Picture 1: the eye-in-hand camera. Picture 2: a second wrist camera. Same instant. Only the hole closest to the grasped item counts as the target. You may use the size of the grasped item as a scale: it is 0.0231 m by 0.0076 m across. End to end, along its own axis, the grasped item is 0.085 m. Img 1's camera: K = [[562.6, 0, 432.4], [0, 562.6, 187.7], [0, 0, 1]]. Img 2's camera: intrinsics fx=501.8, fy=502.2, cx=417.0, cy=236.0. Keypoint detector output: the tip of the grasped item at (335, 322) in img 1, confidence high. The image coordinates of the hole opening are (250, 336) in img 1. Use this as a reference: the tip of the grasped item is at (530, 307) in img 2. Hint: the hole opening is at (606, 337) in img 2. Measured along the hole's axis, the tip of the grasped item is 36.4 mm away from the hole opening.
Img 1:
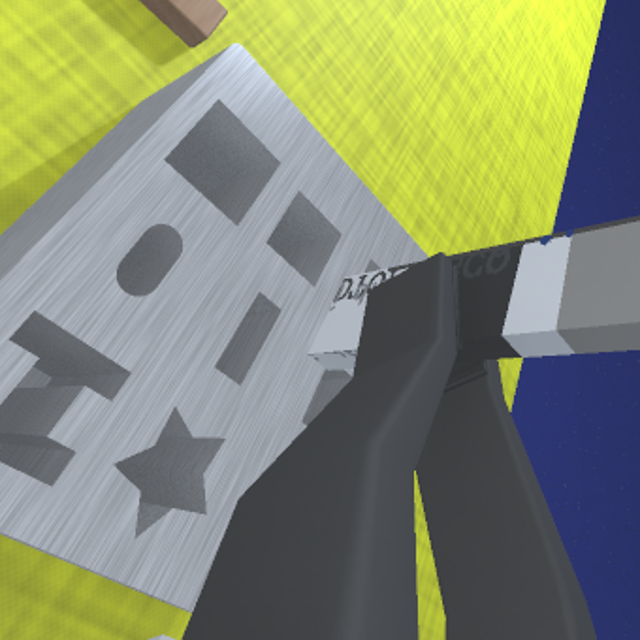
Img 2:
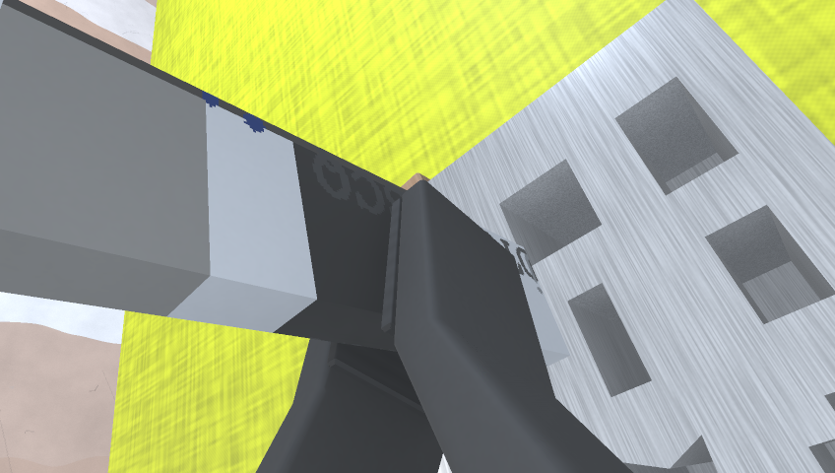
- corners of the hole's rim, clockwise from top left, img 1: (259, 291), (281, 310), (240, 385), (214, 367)
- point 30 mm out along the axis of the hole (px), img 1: (318, 329)
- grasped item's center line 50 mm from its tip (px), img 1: (496, 299)
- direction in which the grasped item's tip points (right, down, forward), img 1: [-0.77, 0.24, 0.59]
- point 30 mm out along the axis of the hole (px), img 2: (551, 316)
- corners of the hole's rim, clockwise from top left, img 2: (567, 301), (602, 282), (652, 380), (611, 397)
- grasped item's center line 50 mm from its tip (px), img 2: (326, 240)
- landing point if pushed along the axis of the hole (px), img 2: (602, 334)
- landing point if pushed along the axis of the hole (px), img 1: (250, 332)

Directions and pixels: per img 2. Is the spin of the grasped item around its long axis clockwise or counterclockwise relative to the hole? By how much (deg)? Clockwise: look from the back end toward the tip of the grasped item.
0.0 degrees

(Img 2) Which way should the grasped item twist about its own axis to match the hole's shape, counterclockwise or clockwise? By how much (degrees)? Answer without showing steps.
0.0 degrees

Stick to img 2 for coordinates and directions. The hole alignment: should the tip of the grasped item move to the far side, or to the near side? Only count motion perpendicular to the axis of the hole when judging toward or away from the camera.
near side

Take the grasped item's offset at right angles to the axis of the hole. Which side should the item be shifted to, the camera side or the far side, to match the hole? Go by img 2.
The camera side, 1 mm.

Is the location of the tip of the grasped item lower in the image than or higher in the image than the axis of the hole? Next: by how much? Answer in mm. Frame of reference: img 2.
0 mm

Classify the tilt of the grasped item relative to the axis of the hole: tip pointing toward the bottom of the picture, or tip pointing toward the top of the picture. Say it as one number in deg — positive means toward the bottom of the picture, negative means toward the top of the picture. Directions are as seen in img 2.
-1.4

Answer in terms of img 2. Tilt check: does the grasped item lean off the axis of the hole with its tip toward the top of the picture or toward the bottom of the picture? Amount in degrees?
up, 1.4 degrees

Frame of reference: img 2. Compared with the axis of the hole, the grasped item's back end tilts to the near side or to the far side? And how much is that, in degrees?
far side, 1.0 degrees
